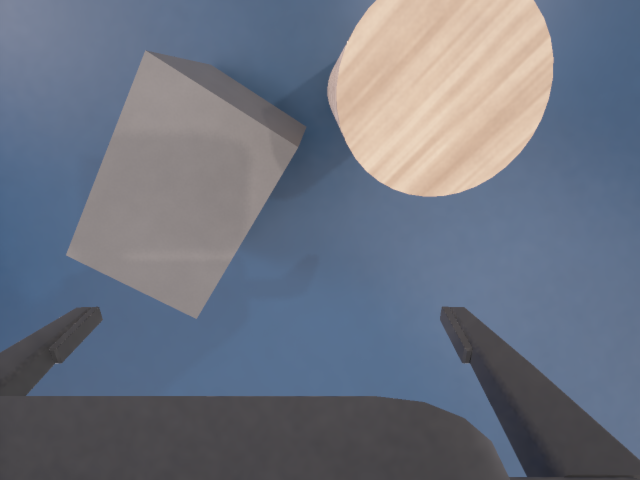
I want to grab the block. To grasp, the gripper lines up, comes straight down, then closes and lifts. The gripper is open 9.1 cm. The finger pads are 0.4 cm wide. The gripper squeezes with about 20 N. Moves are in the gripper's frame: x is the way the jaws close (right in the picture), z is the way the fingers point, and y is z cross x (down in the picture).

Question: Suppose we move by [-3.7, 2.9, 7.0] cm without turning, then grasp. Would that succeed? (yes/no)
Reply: no

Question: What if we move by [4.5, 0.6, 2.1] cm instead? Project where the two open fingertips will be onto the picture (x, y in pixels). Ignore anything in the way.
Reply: [278, 290] and [556, 289]

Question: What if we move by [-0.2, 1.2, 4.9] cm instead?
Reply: [172, 269] and [394, 269]

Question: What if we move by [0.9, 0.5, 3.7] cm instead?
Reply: [185, 267] and [431, 267]

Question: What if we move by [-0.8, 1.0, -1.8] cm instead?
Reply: [36, 392] and [424, 393]

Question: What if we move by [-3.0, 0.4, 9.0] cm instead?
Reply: [145, 216] and [325, 216]

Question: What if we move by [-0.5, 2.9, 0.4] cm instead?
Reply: [117, 383] and [408, 384]

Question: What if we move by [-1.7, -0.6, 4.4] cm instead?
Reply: [118, 232] and [359, 232]
